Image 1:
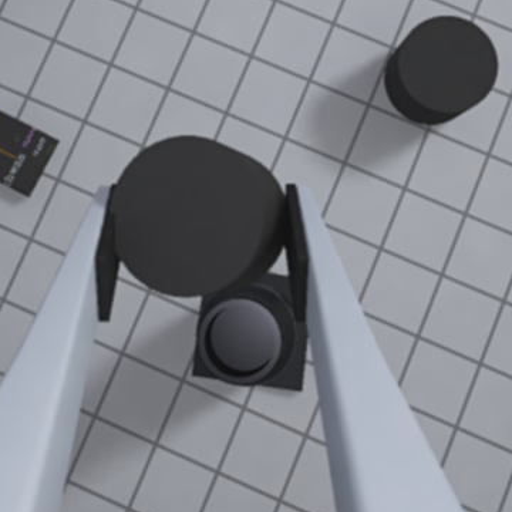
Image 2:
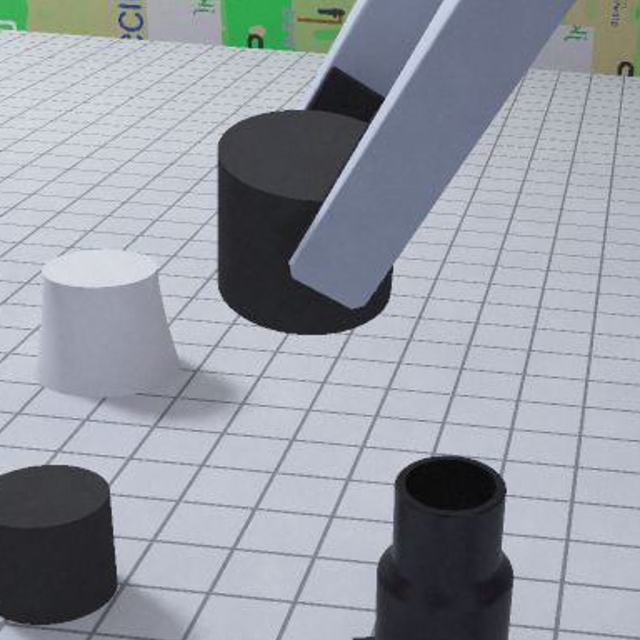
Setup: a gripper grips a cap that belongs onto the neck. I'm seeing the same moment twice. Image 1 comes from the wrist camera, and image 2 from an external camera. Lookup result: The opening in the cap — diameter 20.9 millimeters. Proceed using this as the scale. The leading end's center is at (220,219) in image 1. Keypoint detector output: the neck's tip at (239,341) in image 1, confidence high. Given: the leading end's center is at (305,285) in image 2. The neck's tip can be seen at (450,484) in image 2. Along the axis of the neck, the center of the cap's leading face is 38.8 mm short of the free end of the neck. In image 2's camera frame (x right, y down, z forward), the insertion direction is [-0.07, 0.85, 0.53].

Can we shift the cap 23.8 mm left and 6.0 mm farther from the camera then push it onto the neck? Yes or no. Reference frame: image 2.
No. That move goes the wrong way. Swing the cap's tail end 3.1 degrees left and 8.3 degrees farther from the camera, pivoting on its leading end. Move the cap 23.8 mm right and 6.0 mm farther from the camera. Then push it straight on.
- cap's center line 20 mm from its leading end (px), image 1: (188,215)
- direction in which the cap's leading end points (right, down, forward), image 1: [0.26, 0.14, 0.96]
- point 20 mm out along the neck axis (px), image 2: (456,381)
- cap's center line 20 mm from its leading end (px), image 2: (310,166)
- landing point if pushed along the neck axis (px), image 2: (306,501)
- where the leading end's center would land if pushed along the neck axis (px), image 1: (237,228)

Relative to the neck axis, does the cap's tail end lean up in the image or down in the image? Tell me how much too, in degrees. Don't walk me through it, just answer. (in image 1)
down, 1.0 degrees
